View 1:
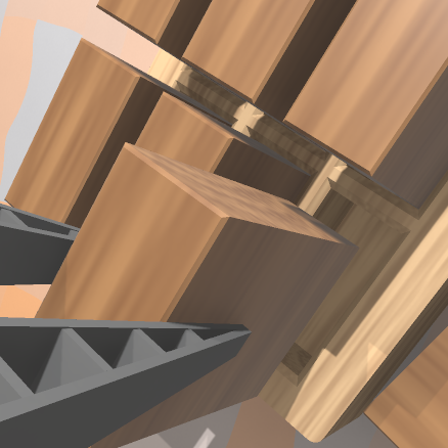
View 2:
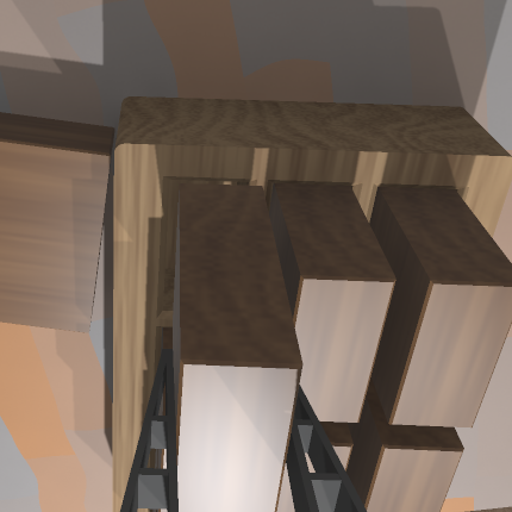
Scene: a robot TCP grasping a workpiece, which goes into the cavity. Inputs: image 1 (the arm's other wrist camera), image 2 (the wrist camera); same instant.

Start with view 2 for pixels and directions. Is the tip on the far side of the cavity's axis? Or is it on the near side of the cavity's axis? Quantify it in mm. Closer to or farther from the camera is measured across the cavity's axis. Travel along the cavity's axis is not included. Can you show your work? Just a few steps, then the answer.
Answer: View 2: tip at (214, 257), cavity at (203, 253)
View 1: tip at (273, 300), cavity at (311, 283)
Let g be the gap along the axis, d the offset away from view 2's camera, and s the offset to the right in view 2
s ≈ 3.1 mm
In view 2 it looks 1.2 mm out along the axis: 0.54 g + 0.84 d - 0.01 s = 1.2
In view 1 it looks 4.9 mm across the axis (down is positive): -0.92 d - 0.39 s = 4.9
Solving: g = 12.6 mm, d = -6.6 mm
Answer: 6.6 mm to the near side

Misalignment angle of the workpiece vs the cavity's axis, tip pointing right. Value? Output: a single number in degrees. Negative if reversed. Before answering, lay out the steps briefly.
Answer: Tip at (214, 257)
50 mm back along its center line: (224, 379)
If it were straight, that would be at (227, 379)
The difference has a component of 3.0 px left
At about 4.54 px/mm, that's 3.0 / 4.54 = 0.7 mm
Its tail end leans asin(0.7 / 50) = 1° that way, so its tip points right
Answer: 1

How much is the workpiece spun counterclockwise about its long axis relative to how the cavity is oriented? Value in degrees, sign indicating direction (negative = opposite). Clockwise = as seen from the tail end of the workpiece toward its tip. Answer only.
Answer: 1

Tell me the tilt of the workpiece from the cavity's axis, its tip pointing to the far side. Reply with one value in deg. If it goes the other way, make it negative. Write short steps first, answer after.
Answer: Tip at (214, 257)
50 mm back along its center line: (224, 379)
If it were straight, that would be at (227, 379)
The difference has a component of 0.3 px to the near side
At about 3.38 px/mm, that's 0.3 / 3.38 = 0.1 mm
Its tail end leans asin(0.1 / 50) = 0° that way
Answer: 0

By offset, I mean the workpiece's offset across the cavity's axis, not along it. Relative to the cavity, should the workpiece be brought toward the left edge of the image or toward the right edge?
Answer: It should be brought toward the left edge.

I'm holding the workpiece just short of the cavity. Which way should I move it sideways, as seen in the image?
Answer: Left.
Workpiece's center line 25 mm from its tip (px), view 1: (230, 301)
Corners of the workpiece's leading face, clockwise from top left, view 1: (290, 204), (356, 248), (257, 392), (201, 344)
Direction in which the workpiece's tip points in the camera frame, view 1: [0.50, -0.01, 0.86]
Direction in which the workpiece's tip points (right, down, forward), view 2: [0.06, -0.52, 0.85]
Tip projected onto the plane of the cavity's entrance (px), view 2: (212, 233)
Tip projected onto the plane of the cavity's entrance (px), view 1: (291, 300)
